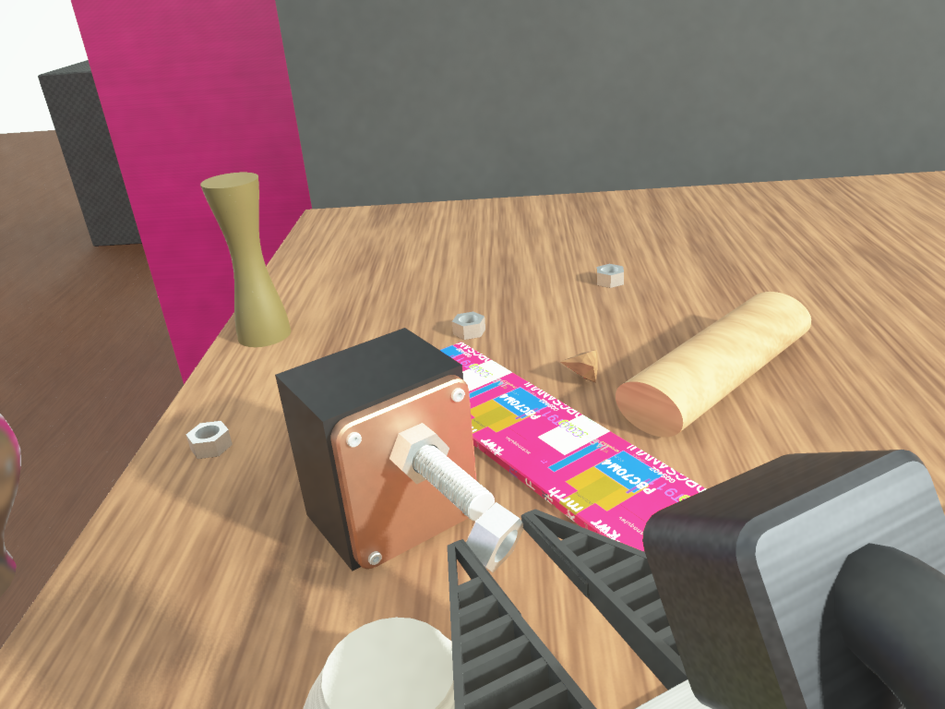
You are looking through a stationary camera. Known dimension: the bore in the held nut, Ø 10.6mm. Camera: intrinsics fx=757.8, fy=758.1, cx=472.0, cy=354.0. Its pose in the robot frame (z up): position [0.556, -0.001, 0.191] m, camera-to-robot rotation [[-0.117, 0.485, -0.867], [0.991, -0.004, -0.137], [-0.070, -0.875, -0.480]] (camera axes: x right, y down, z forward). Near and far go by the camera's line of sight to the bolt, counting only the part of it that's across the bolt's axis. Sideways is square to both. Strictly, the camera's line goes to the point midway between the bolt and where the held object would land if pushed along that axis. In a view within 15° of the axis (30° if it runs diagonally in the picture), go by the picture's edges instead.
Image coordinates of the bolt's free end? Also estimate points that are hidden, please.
[482, 507]
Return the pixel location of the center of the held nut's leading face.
[482, 529]
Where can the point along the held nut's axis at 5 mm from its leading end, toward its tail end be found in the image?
[496, 539]
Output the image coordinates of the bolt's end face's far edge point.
[489, 514]
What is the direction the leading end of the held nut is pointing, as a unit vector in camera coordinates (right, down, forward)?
[-0.78, -0.45, 0.44]
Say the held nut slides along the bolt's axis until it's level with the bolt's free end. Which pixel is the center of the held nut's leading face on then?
[466, 515]
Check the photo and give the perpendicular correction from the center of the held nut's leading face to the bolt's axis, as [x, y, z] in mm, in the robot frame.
[-3.7, 4.1, -0.1]
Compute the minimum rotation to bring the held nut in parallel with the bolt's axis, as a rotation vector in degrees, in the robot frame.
[9, -10, -16]
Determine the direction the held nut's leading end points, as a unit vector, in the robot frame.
[-0.51, -0.83, 0.24]
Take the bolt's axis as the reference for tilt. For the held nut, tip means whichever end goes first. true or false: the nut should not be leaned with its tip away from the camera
false
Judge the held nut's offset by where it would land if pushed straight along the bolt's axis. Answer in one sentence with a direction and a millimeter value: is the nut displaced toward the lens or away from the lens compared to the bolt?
It is displaced 3.0 mm toward the lens.
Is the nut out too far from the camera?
No
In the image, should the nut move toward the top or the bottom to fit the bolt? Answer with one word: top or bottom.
top
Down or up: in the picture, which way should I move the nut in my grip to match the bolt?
up
